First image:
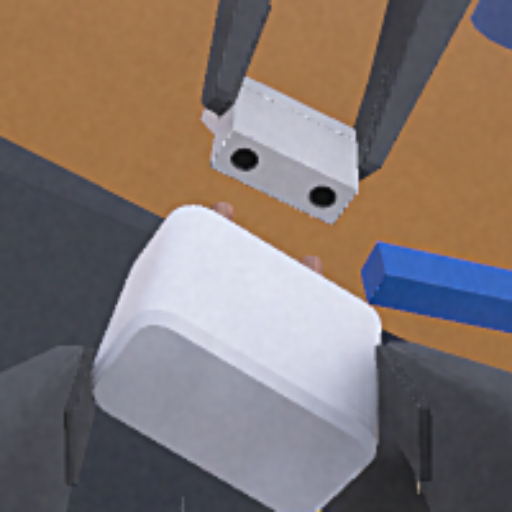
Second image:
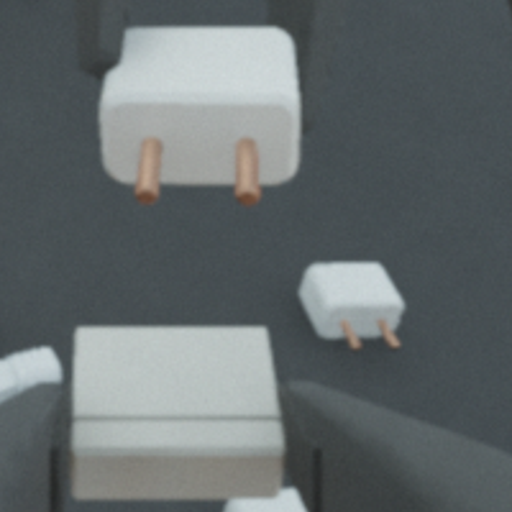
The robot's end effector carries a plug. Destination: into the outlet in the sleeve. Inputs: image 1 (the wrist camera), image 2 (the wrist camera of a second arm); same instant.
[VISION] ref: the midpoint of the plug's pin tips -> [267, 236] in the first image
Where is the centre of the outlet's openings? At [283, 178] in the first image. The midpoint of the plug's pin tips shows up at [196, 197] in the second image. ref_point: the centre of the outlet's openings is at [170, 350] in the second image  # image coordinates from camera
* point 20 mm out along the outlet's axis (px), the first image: [279, 237]
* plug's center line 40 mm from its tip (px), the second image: [201, 82]
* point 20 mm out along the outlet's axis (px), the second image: [165, 267]
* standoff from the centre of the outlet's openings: 31 mm
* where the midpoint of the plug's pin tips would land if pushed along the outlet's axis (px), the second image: [209, 319]
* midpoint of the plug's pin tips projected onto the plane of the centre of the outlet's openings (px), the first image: [275, 142]

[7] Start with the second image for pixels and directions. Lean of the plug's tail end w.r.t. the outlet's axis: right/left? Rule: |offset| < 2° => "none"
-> right

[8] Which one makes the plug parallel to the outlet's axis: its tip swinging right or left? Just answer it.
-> right

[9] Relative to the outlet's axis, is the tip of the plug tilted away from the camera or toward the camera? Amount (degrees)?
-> away, 1°

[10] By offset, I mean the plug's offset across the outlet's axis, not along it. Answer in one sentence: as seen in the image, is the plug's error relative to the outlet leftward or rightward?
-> Its error is rightward.

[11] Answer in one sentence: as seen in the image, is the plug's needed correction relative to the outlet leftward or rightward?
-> Its needed correction is leftward.

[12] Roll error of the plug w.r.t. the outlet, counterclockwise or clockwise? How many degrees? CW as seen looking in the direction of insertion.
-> clockwise, 3°

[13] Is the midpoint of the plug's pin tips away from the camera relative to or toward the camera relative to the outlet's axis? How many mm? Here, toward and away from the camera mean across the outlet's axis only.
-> toward, 7 mm

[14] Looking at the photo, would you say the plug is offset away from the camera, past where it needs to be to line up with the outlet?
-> No

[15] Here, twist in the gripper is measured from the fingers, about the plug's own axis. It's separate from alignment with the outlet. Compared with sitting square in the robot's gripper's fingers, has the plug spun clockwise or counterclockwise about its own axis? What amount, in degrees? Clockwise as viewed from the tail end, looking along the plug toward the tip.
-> clockwise, 30°

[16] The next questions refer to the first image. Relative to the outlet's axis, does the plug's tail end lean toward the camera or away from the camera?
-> toward

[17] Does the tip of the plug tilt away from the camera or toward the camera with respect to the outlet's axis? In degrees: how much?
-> away, 3°
